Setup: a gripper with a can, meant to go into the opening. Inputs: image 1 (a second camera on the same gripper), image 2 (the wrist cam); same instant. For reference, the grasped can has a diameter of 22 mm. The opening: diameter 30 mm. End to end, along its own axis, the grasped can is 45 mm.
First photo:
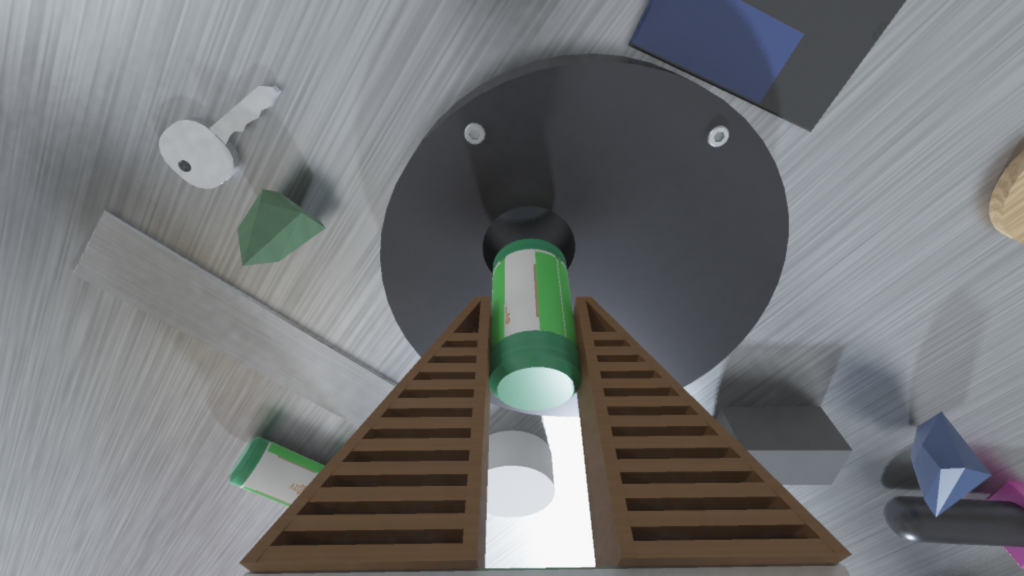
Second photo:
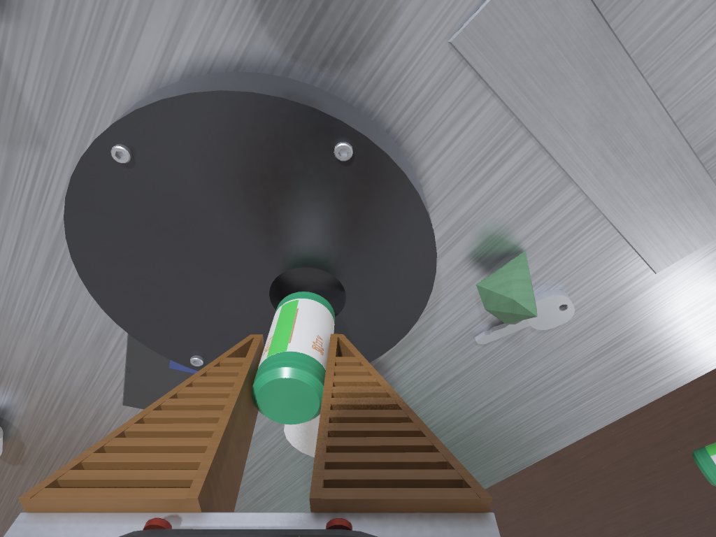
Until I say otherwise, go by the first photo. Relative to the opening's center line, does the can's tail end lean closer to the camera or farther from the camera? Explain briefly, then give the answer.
Leading end at (529, 263)
30 mm back along its center line: (533, 339)
If it were straight, that would be at (532, 323)
The difference has a component of 18.0 px farther from the camera
At about 3.1 px/mm, that's 18.0 / 3.1 = 5.8 mm
Its tail end leans asin(5.8 / 30) = 11° that way, so its leading end points closer to the camera
Answer: Farther
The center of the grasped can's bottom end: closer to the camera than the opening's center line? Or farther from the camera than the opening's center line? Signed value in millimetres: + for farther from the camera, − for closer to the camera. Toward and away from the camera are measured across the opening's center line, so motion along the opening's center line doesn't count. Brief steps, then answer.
The first photo: leading end at (529, 263), opening at (528, 249)
The second photo: leading end at (306, 314), opening at (307, 297)
Let g be the gap along the axis, d the offset away from the first photo's camera, and s the offset to the right in the first photo
s ≈ -0.1 mm
In the first photo it looks 4.1 mm out along the axis: 0.47 g + 0.88 d = 4.1
In the second photo it looks 6.3 mm out along the axis: 0.68 g - 0.71 d + 0.18 s = 6.3
Solving: g = 9.1 mm, d = -0.2 mm
Answer: -0.2
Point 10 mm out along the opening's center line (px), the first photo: (529, 265)
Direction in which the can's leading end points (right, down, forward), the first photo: [-0.02, -0.69, 0.72]
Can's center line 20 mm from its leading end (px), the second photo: (299, 347)
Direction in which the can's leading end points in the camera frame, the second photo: [0.01, -0.46, 0.89]
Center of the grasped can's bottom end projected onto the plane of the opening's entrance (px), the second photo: (308, 297)
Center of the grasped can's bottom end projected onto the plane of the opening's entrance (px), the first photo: (528, 248)
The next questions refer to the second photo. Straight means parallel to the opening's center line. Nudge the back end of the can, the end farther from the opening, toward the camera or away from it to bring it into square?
Away from it
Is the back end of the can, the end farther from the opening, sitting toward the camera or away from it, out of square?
Toward the camera
